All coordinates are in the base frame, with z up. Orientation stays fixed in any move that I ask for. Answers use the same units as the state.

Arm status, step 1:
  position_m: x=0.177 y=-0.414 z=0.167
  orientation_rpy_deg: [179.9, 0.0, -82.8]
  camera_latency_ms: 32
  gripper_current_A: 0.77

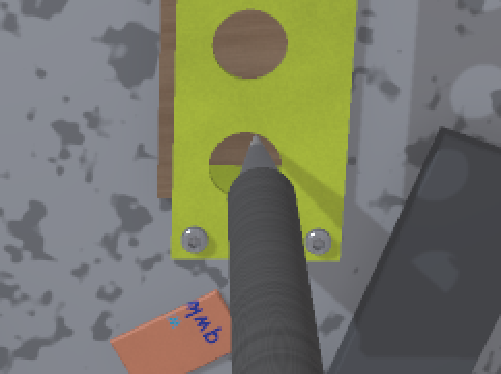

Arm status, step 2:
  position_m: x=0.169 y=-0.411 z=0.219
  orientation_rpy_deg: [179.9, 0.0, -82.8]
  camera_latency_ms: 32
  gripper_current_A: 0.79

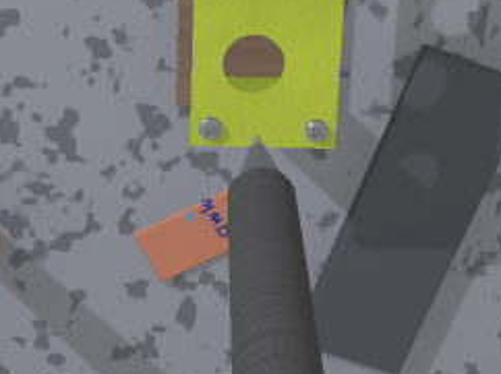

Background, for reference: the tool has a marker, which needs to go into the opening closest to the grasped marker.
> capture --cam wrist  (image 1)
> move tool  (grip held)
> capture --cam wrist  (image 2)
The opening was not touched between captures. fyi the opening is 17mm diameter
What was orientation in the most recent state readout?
[179.9, 0.0, -82.8]
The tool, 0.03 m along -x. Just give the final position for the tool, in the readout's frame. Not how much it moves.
x=0.139 y=-0.411 z=0.219
